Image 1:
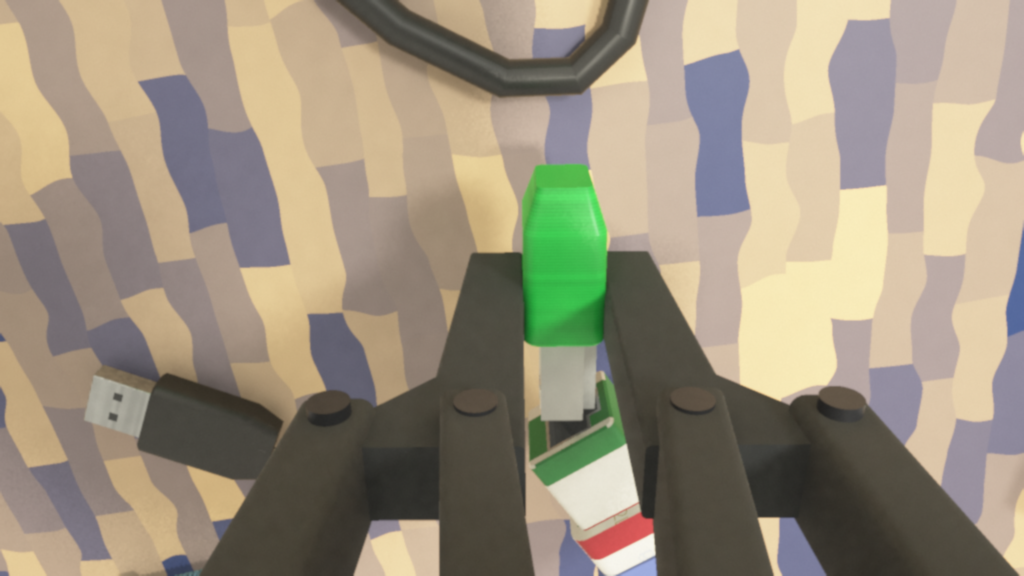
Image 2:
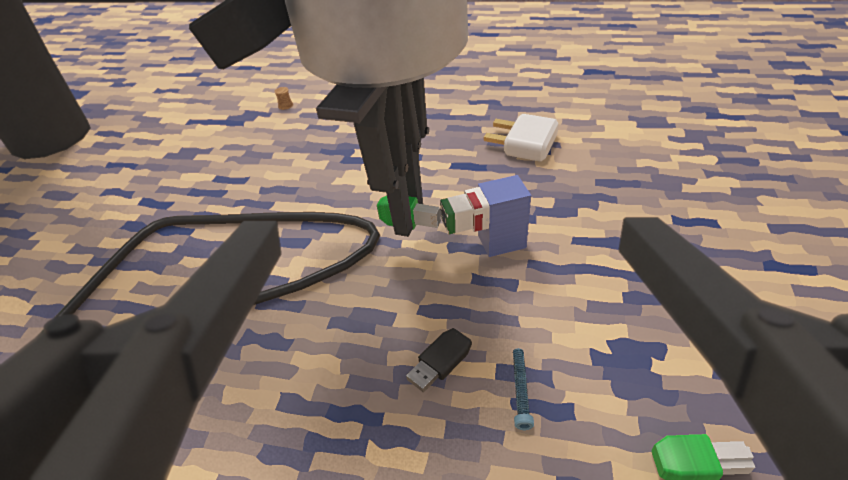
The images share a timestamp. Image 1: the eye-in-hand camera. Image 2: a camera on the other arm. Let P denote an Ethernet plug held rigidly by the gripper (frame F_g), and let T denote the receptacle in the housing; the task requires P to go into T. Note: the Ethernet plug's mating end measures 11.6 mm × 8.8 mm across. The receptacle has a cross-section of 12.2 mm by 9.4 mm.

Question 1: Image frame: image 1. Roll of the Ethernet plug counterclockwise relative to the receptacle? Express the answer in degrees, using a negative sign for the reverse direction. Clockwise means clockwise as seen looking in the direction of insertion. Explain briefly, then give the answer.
Across its tip, its midline runs from [533, 401] to [586, 401]
Matched to the receptacle, that would run from [533, 401] to [586, 401]
So it's rolled about 0°
Answer: 0
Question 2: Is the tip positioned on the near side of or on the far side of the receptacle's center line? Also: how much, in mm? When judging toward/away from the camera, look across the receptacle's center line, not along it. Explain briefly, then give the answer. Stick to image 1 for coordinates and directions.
Image 1: tip at [559, 401], receptacle at [566, 416]
Image 2: tip at [438, 217], receptacle at [444, 217]
Let g be the gap along the axis, d the offset away from image 1's camera, and s the offset to the right in image 1
s ≈ 0.6 mm
In image 1 it looks 2.6 mm out along the axis: 0.86 g + 0.5 d = 2.6
In image 2 it looks -0.5 mm across the axis (down is positive): 0.91 d - 0.42 s = -0.5
Solving: g = 3.2 mm, d = -0.3 mm
Answer: Near side, 0.3 mm
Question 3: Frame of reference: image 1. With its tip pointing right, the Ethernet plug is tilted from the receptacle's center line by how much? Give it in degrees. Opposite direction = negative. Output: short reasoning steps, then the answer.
Tip at [559, 401]
30 mm back along its center line: [562, 231]
If it were straight, that would be at [452, 265]
The difference has a component of 105.9 px right
At about 6.59 px/mm, that's 105.9 / 6.59 = 16.1 mm
Its back end leans asin(16.1 / 30) = 32° that way, so its tip points left
Answer: -32
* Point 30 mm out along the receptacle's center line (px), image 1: [460, 282]
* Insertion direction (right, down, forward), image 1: [0.57, 0.74, 0.35]
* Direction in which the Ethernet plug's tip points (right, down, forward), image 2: [0.94, 0.16, -0.30]
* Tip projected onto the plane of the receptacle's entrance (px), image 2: [443, 216]
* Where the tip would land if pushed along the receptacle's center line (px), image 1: [570, 414]
